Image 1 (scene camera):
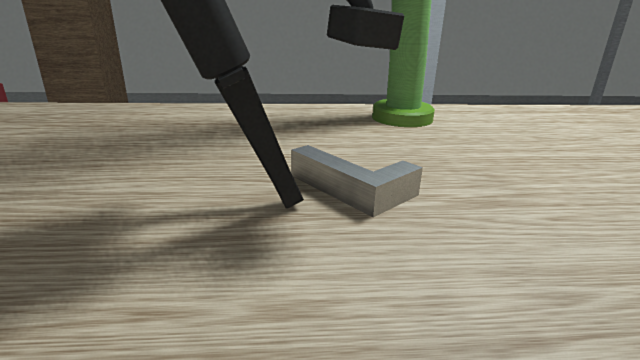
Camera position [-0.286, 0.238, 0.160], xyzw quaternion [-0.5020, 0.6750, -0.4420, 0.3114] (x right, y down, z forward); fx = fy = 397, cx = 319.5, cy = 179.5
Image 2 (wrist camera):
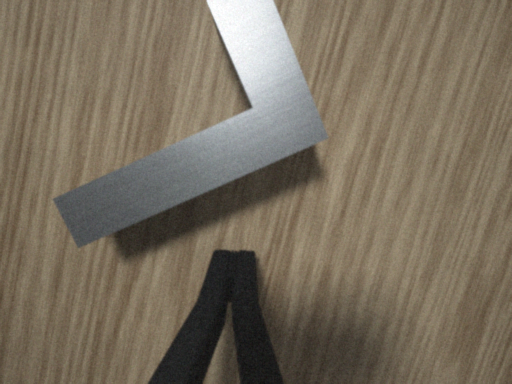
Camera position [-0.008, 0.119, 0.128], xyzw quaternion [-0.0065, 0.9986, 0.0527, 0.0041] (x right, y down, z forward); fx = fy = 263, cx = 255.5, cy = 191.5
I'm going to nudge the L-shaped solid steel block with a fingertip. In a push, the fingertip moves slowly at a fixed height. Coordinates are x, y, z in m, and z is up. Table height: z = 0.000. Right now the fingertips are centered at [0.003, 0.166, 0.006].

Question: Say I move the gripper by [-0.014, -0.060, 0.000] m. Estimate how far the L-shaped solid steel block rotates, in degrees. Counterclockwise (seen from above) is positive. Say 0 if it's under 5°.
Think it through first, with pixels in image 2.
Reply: The push goes from [234, 263] to [265, 138].
In image 2, it goes mostly up.
The center of mass is at [212, 138].
The push's line passes right of the center of mass.
Pushing up, right of the center of mass, turns it counterclockwise.
Answer: 15

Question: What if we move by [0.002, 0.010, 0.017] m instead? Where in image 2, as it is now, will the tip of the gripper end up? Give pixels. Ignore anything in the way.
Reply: [225, 300]

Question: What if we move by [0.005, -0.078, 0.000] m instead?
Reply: [223, 95]
